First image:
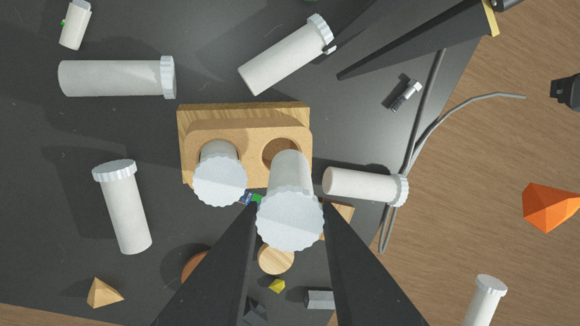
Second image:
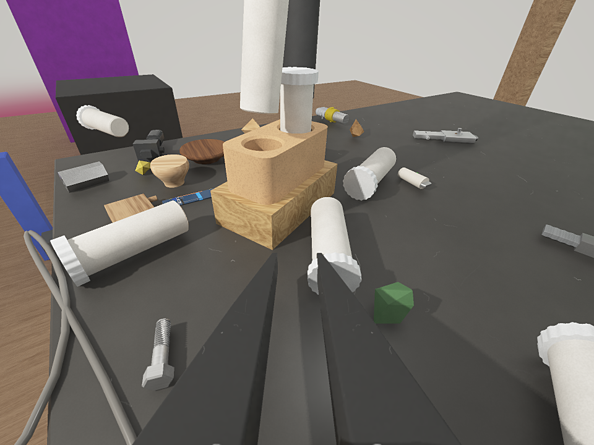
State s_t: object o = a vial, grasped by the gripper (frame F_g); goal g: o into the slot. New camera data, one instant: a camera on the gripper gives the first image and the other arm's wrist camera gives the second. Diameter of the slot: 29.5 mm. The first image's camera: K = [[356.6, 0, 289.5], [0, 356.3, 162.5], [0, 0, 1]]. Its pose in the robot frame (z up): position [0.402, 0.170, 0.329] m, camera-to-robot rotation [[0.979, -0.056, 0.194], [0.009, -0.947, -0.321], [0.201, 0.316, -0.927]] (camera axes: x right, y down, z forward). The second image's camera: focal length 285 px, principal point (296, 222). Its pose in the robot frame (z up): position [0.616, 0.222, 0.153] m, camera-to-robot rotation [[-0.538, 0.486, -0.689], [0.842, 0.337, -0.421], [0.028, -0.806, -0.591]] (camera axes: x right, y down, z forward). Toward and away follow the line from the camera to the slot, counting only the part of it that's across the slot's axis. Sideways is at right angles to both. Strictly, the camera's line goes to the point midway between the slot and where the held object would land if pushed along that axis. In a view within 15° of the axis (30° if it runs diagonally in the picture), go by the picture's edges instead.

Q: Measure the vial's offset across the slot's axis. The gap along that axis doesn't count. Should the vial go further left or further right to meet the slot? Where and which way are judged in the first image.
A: left

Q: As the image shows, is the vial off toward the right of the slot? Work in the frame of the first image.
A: Yes

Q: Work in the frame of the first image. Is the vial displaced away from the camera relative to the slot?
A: Yes

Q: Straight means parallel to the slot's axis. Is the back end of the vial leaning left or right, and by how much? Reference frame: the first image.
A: Left, 10.3°

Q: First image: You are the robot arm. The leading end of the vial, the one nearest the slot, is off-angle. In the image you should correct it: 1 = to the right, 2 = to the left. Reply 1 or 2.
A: 2
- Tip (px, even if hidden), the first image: (289, 167)
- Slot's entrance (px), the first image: (281, 156)
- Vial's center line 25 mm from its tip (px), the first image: (289, 180)
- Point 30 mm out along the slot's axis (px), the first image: (288, 169)
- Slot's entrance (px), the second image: (263, 142)
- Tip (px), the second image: (259, 111)
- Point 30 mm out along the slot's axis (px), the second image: (261, 101)
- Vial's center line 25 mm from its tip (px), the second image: (261, 72)
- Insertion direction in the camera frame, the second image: [-0.03, 0.81, 0.59]
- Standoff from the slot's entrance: 23.6 mm
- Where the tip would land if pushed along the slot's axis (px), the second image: (260, 143)
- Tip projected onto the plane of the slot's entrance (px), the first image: (283, 157)
